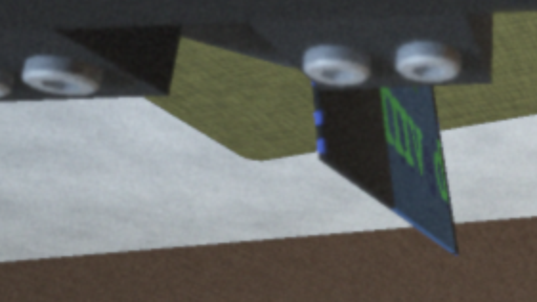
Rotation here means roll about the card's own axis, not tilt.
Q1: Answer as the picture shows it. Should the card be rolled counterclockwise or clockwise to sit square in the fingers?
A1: clockwise

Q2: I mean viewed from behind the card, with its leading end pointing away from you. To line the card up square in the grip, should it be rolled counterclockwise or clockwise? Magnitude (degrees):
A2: clockwise, 11 degrees

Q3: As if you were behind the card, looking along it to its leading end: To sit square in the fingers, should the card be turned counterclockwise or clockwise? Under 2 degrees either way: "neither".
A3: clockwise

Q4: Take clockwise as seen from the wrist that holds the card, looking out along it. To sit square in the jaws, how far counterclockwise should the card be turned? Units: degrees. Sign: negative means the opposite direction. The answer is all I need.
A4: -11
